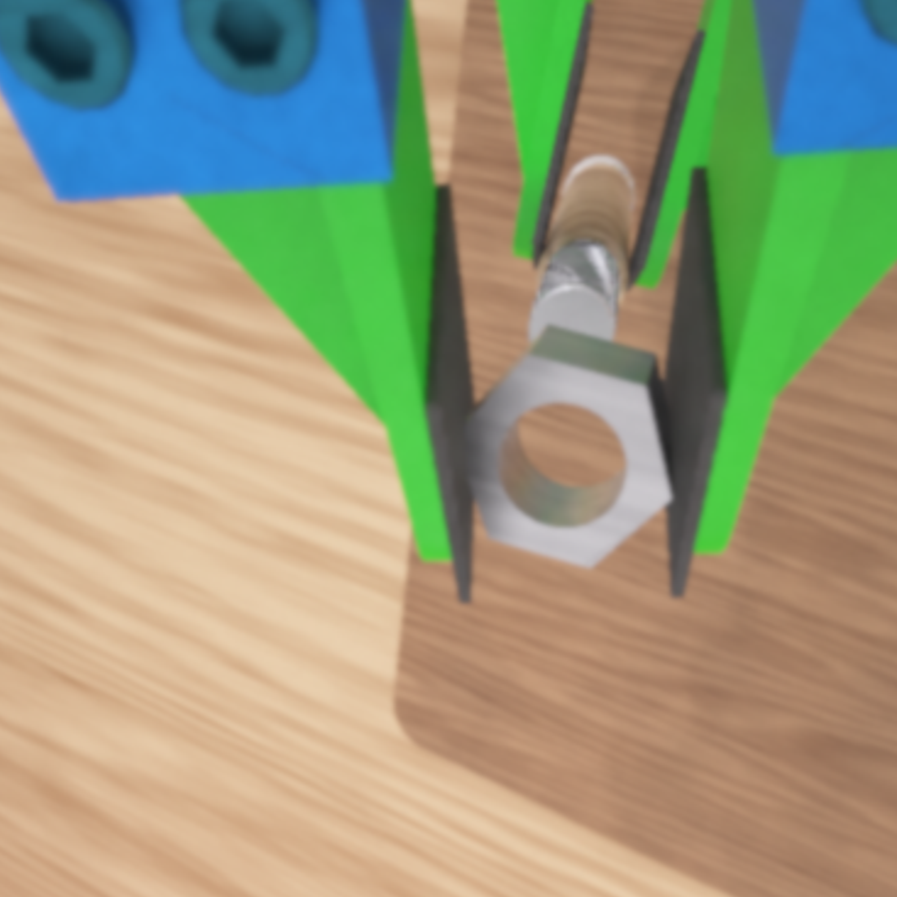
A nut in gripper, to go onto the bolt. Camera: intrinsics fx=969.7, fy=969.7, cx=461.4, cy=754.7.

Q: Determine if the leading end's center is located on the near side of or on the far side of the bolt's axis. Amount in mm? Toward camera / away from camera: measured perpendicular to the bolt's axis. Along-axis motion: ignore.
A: near side, 0.6 mm

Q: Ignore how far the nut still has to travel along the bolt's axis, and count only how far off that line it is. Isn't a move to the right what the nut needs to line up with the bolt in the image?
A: No

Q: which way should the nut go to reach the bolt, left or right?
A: left

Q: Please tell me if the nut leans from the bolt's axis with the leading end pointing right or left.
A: right

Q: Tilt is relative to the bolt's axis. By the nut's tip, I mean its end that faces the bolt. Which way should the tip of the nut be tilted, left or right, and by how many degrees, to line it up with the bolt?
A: Left, 6 degrees
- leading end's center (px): (578, 429)
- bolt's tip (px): (571, 332)
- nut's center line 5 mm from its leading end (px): (568, 451)
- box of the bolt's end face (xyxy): [528, 286, 614, 375]
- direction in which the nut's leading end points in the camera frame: [0.25, -0.62, 0.74]
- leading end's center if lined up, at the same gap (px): (550, 431)
